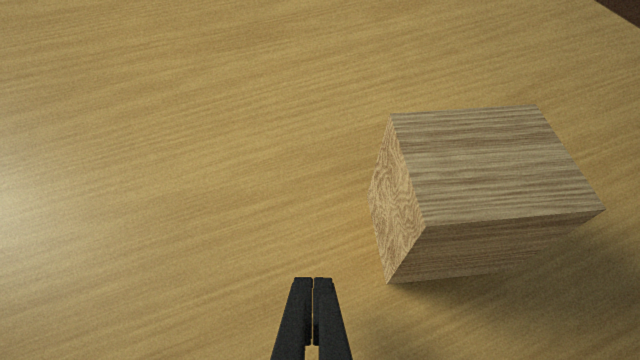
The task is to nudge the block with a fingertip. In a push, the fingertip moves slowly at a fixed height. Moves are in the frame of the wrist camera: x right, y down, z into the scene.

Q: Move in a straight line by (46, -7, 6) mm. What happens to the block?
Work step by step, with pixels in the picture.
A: The push goes from (313, 286) to (427, 263).
In the picture, it goes mostly right.
The center of mass is at (455, 200). Projected to the push's height, it's at (447, 212).
The push's line passes below the center of mass.
Pushing right, below the center of mass, turns it counterclockwise.
Answer: It slides, and turns counterclockwise by about 20° (seen from above).

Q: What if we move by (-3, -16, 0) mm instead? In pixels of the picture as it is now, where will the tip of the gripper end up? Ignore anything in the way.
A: (304, 246)

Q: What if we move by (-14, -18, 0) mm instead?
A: (277, 241)
